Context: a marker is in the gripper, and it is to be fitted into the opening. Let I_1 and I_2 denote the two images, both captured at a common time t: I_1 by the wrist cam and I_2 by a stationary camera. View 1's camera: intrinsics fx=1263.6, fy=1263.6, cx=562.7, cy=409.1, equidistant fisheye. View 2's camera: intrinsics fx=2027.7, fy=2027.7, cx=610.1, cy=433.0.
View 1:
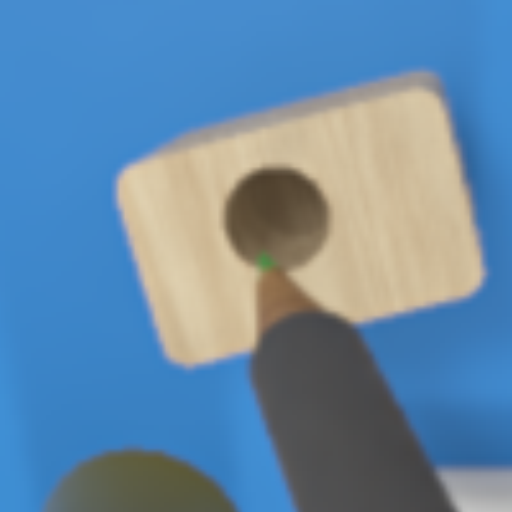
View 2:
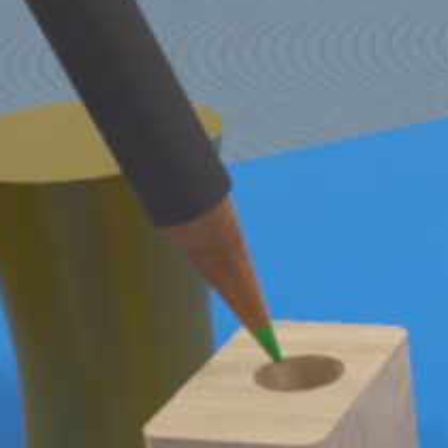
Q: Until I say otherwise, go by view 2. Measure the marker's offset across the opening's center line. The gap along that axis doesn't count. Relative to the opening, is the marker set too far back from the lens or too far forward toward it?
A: Too far back from the lens, 6 mm.

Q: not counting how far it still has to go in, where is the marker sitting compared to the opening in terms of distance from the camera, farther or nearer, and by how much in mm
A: farther, 6 mm

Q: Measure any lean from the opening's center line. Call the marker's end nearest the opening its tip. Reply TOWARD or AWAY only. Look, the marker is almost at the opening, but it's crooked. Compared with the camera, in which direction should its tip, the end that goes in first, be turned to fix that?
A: TOWARD

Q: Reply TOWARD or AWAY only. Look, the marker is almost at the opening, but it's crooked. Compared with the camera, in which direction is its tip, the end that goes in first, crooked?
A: AWAY

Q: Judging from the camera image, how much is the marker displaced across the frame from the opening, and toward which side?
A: 4 mm toward the left

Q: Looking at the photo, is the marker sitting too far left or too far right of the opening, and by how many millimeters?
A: Too far left, 4 mm

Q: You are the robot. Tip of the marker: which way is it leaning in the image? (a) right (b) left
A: a

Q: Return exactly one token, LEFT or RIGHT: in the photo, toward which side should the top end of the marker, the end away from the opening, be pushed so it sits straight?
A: RIGHT
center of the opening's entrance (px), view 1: (276, 219)
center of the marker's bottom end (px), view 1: (263, 259)
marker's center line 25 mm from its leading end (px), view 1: (289, 321)
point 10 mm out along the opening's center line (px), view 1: (268, 231)
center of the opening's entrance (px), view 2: (299, 372)
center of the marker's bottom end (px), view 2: (279, 361)
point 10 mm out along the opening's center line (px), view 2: (294, 326)
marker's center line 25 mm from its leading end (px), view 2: (224, 262)
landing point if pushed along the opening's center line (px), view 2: (279, 363)
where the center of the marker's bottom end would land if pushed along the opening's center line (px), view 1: (263, 258)
